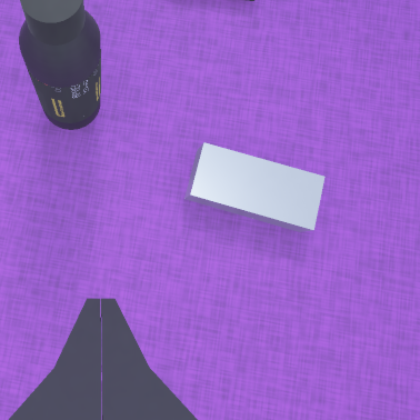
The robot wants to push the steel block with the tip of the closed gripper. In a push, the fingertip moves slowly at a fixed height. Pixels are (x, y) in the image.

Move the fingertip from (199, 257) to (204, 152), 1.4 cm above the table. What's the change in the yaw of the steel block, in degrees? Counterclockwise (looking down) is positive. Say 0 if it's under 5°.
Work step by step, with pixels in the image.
In the image, it goes mostly up.
The center of mass is at (252, 188).
The push's line passes left of the center of mass.
Pushing up, left of the center of mass, turns it clockwise.
Answer: -37
